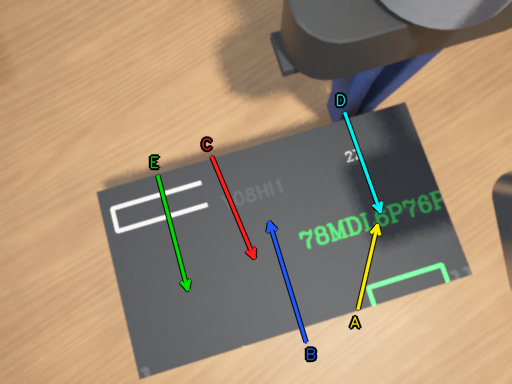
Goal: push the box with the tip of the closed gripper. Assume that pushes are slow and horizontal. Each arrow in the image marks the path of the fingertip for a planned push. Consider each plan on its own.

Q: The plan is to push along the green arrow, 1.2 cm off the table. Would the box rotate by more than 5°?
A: Yes.

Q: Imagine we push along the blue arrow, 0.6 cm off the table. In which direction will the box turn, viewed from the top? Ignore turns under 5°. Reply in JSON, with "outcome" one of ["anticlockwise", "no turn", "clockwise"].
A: {"outcome": "no turn"}
